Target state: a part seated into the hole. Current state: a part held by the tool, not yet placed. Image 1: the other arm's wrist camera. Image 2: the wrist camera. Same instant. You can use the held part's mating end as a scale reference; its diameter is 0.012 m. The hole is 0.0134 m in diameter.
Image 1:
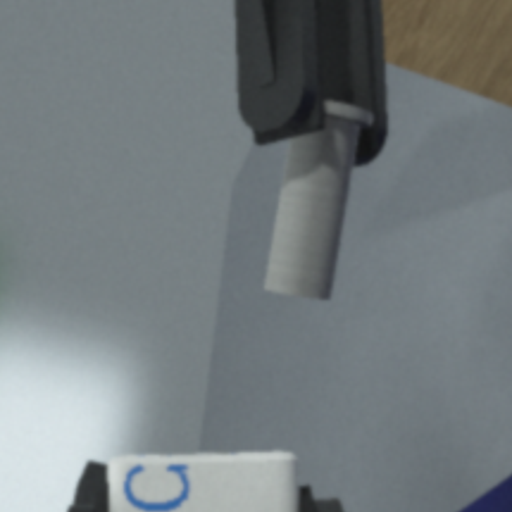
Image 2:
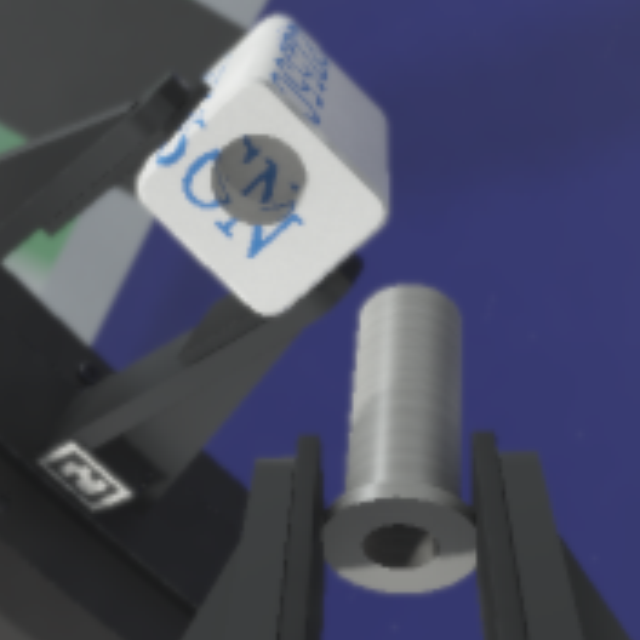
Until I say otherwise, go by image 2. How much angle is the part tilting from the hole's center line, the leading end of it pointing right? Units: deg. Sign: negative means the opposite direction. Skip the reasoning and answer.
+1
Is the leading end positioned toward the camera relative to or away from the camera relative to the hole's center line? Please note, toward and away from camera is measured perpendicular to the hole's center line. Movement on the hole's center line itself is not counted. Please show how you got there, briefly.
Image 2: leading end at x=410, y=322, hole at x=258, y=180
Image 1: leading end at x=297, y=294, hole at x=187, y=455
Let g be the gap along the axis, d the offset away from image 2's camera, and s the offset to the right in image 2
s ≈ 20.9 mm
In image 2 it looks 11.5 mm out along the axis: 0.33 g + 0.93 d - 0.17 s = 11.5
In image 1 it looks 27.8 mm out along the axis: 1.0 g - 0.01 d + 0.01 s = 27.8
Solving: g = 27.7 mm, d = 6.4 mm
Final answer: Away
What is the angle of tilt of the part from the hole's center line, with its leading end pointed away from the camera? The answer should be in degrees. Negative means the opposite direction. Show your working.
Leading end at x=410, y=322
30 mm back along its center line: x=401, y=520
If it were straight, that would be at x=418, y=450
The difference has a component of 79.1 px away from the camera
At about 8.4 px/mm, that's 79.1 / 8.4 = 9.4 mm
Its tail end leans asin(9.4 / 30) = 18° that way, so its leading end points toward the camera
Final answer: -18
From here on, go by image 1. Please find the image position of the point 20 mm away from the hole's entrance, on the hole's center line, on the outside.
x=184, y=333
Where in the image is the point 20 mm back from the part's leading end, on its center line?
x=316, y=182
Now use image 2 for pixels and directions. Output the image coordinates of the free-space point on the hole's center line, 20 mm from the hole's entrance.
x=244, y=232
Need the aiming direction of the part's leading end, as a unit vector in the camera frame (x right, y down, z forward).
[0.02, -0.48, 0.88]
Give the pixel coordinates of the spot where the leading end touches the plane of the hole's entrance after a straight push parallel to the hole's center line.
x=406, y=238
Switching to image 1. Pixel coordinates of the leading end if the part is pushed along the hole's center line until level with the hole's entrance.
x=304, y=450
